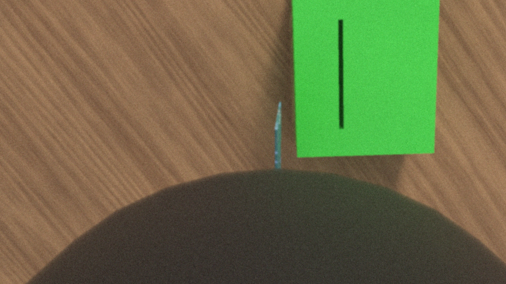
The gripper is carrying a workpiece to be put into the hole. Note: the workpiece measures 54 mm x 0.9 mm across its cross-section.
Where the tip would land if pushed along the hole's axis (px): (280, 151)

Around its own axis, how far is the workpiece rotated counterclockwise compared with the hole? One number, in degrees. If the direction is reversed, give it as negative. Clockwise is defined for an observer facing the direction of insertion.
-2

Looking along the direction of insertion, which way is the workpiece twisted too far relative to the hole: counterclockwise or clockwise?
clockwise

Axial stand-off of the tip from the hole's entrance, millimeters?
Hard to tell when looking along the axis: roughly 0 to 20 mm. A look from the side would settle it.
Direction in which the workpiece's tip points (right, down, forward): [0.02, -0.20, 0.98]
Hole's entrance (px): (341, 75)

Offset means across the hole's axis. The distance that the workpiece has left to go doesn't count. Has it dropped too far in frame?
Yes

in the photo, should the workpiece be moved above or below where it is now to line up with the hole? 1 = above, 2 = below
1
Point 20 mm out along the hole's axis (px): (346, 77)
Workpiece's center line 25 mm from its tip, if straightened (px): (279, 166)
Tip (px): (280, 154)

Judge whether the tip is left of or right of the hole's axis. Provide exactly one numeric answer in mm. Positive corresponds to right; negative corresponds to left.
-31

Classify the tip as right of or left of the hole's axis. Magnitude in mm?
Left, 31 mm
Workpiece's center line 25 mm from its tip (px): (279, 166)
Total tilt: 0°
